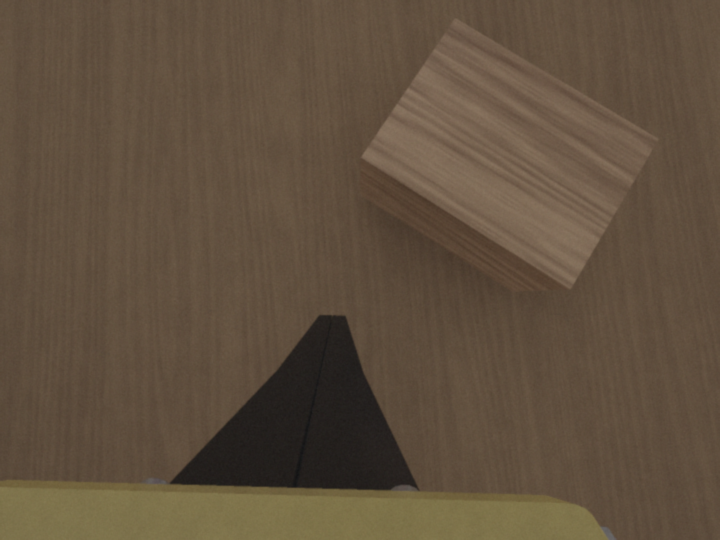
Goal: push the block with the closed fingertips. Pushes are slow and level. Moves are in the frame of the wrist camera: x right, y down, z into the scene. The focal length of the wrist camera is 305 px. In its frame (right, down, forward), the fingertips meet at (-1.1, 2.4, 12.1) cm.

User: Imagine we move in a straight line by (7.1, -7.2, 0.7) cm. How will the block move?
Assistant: It slides along with almost no turn.
